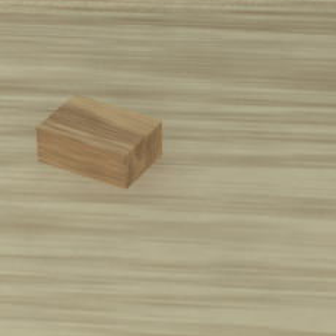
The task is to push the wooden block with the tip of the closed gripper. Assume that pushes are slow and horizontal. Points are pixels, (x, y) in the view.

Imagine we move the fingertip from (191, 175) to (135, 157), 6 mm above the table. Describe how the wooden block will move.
It slides along with almost no turn.

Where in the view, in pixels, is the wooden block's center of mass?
(99, 141)

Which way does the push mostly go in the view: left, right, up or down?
left
